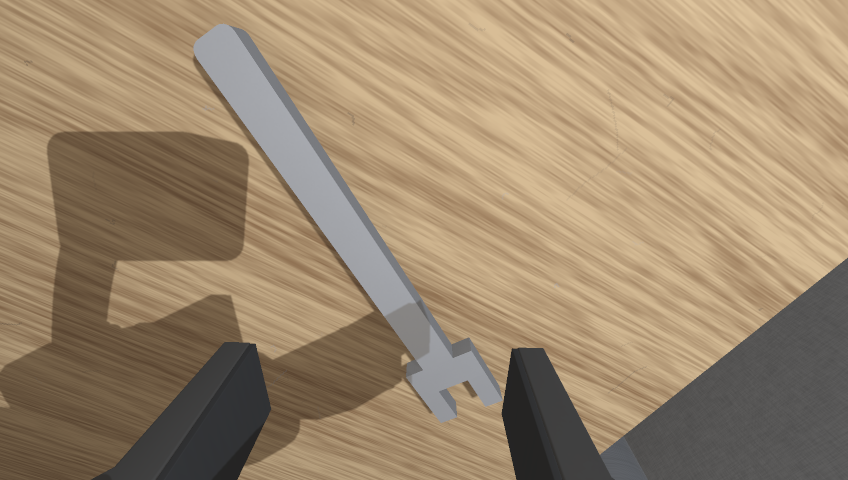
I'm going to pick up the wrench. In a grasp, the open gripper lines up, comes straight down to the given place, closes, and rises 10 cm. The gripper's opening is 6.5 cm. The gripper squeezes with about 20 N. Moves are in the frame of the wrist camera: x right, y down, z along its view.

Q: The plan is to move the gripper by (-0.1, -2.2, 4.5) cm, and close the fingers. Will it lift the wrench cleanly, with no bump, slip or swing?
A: Yes.

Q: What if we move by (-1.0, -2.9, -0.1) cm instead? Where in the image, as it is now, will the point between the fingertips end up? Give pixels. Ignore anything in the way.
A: (346, 271)
